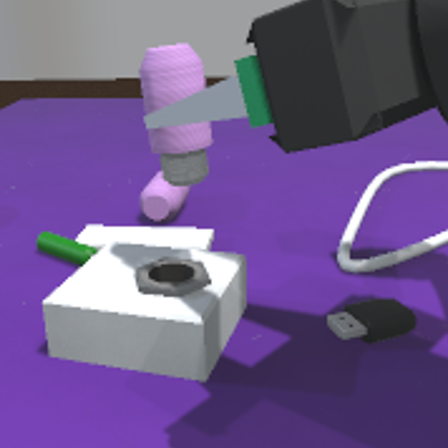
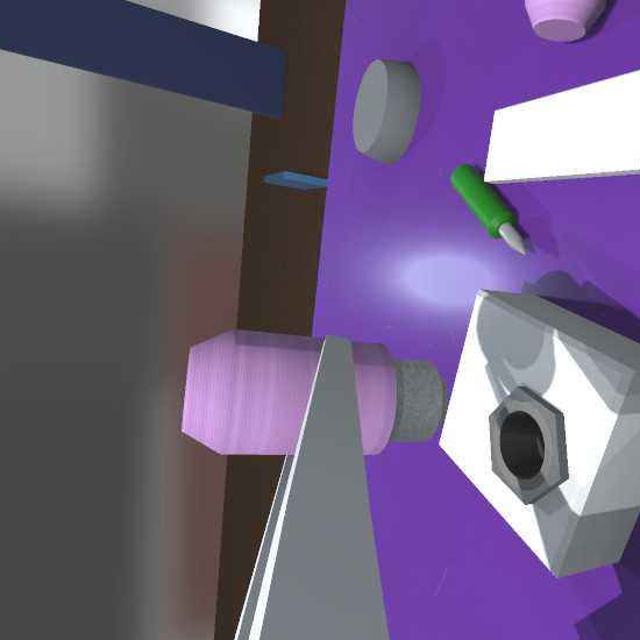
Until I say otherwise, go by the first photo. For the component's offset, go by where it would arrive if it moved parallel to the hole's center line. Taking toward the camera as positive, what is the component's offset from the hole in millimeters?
-13.5 mm
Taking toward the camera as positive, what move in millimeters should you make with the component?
13.5 mm
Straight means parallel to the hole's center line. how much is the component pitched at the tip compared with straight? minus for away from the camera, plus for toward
+3°
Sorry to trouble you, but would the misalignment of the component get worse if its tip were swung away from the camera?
No
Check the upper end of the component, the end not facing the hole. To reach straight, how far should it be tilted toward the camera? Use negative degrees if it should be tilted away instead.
3°
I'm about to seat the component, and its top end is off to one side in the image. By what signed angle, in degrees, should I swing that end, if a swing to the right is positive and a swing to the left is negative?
5°
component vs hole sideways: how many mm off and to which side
7.7 mm, right
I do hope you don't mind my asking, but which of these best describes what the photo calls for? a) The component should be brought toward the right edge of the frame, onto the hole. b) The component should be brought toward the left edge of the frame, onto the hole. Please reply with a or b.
b
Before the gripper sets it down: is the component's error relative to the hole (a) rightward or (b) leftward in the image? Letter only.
a
